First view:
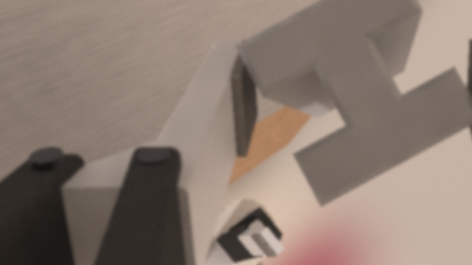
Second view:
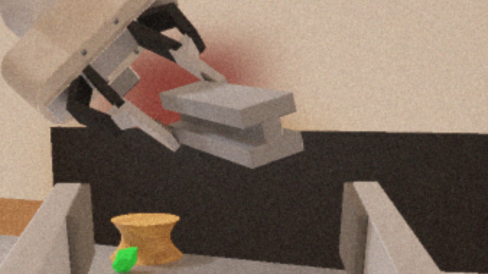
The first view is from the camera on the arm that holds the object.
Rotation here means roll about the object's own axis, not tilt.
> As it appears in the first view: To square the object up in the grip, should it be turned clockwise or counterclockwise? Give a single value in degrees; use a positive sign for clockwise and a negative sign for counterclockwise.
28

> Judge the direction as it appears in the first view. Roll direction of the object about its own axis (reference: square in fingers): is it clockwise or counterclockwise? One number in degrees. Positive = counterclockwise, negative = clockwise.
28

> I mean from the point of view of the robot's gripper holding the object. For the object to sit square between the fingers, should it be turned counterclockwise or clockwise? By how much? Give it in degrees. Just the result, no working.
28° clockwise

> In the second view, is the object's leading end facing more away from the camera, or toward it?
Toward
